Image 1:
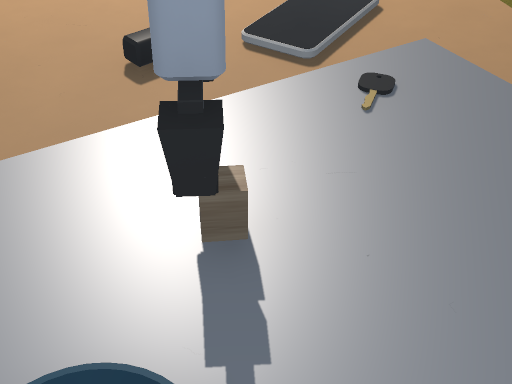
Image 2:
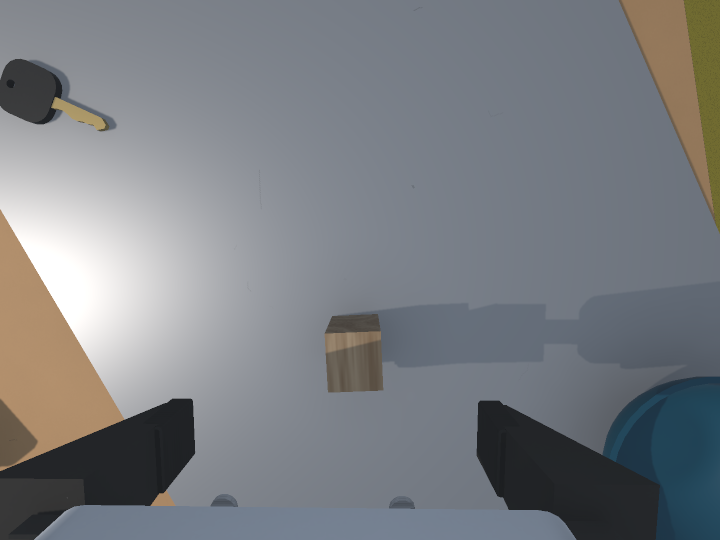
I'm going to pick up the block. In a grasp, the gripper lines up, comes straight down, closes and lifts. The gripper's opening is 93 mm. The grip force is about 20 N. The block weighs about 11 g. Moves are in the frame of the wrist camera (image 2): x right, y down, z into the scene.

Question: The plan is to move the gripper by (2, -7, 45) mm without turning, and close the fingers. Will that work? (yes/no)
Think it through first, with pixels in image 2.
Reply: Open fingertips: (243, 366) and (447, 367)
Their height above the table: 15 mm
Way in: clear.
The fingers overlap it by 17 mm from their tips.
Width at the pads: 22 mm
Once gripped, the pads press on it head-on.
Weight: about 11 g
Center of mass: (355, 349), 9 mm horizontally from the middle of where it's gripped
The pads can hold that.
Answer: yes

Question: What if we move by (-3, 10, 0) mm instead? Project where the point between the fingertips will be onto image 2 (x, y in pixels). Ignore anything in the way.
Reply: (324, 458)

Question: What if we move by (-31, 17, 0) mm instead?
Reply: (241, 480)
